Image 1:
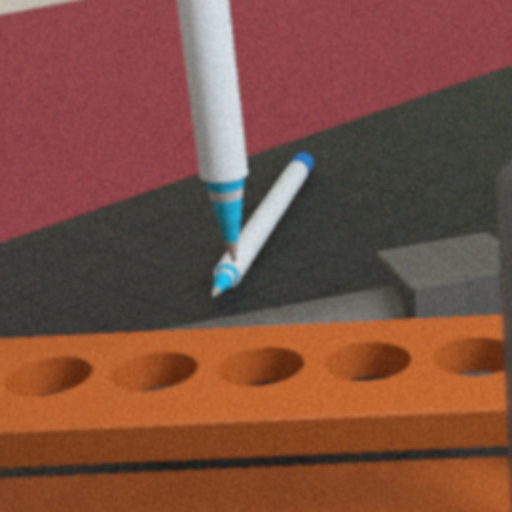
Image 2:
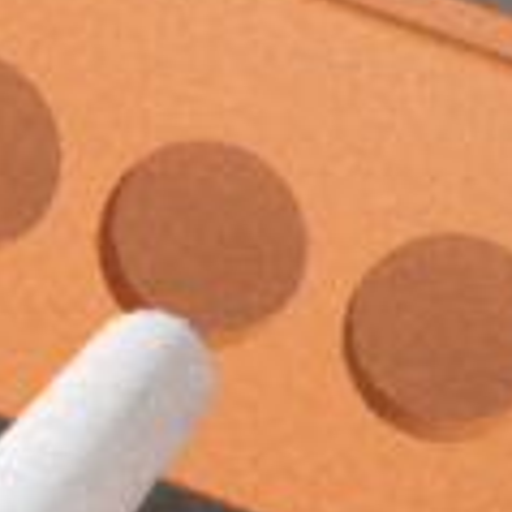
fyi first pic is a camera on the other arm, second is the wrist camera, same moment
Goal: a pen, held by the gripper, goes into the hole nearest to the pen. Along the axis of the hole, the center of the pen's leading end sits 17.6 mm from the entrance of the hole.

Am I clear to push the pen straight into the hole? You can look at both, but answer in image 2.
Yes. It's lined up and straight, so push it straight in.
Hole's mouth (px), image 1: (260, 366)
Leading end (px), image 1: (234, 261)
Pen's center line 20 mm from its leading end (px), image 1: (218, 135)
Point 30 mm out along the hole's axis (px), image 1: (239, 185)
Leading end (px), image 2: (188, 325)
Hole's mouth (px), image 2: (201, 246)
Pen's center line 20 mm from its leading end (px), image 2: (129, 400)
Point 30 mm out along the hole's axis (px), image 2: (119, 338)
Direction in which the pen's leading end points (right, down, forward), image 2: [0.23, -0.28, 0.93]
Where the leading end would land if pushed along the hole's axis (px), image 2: (230, 272)
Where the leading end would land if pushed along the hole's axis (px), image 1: (246, 364)
